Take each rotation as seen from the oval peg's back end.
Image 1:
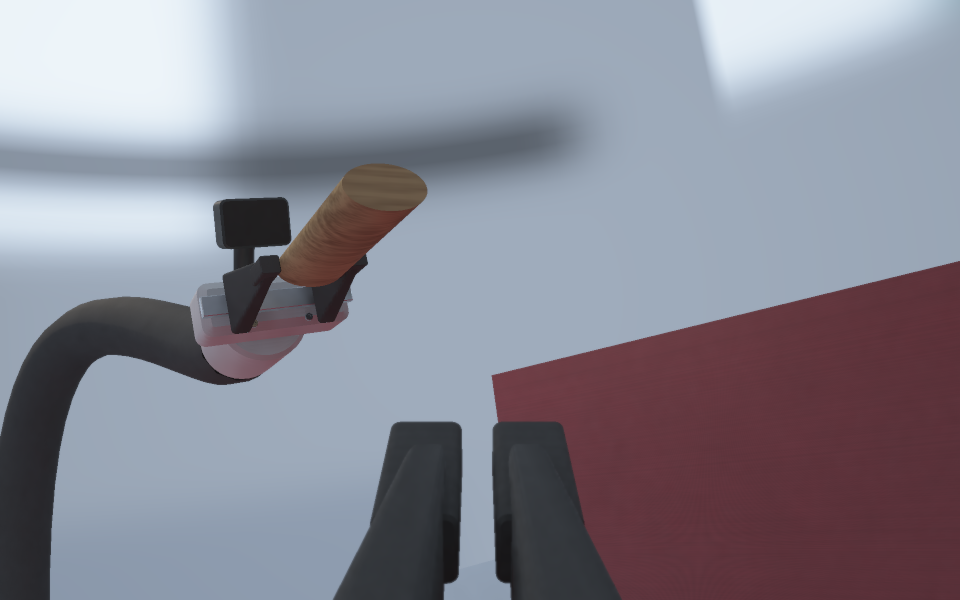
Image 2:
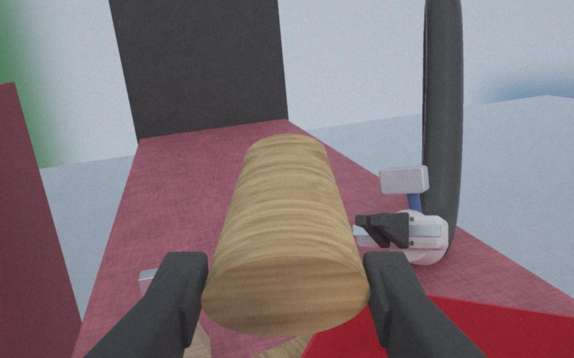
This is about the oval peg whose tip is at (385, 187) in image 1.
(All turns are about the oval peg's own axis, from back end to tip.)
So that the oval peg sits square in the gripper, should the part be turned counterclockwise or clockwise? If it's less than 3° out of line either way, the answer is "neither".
Clockwise
